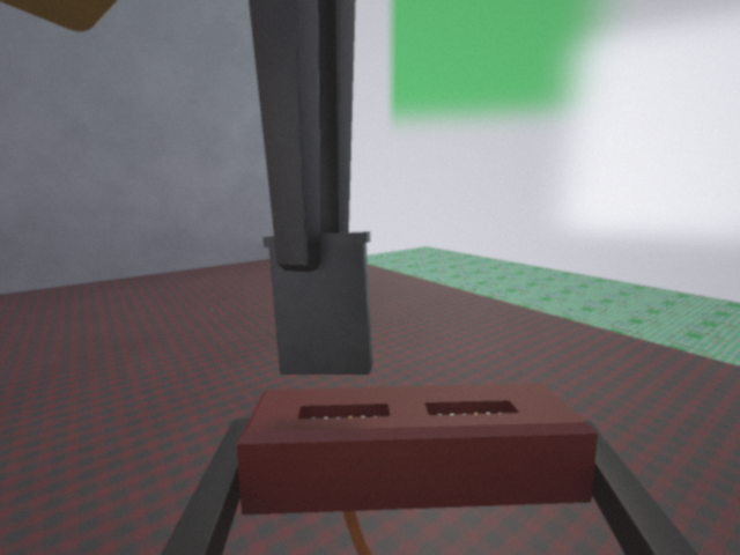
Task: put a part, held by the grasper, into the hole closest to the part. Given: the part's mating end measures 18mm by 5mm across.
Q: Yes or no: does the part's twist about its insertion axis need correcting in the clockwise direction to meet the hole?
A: No
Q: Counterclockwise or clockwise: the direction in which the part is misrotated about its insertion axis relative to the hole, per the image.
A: clockwise
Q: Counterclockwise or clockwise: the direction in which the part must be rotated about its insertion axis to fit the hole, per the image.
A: counterclockwise
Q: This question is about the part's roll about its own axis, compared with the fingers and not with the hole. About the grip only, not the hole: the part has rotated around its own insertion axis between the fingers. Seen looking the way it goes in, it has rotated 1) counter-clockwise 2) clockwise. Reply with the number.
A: 1
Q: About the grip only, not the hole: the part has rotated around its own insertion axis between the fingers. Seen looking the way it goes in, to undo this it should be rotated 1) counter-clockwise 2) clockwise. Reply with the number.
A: 2
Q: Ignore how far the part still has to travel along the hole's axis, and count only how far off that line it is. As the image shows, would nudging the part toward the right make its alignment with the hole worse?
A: No
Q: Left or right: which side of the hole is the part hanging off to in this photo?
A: left
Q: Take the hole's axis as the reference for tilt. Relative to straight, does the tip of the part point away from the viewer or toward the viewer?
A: toward
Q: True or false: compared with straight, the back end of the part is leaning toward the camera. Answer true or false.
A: false
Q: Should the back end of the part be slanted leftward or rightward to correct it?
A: It should be slanted rightward.
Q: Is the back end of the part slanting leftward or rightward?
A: It slants leftward.
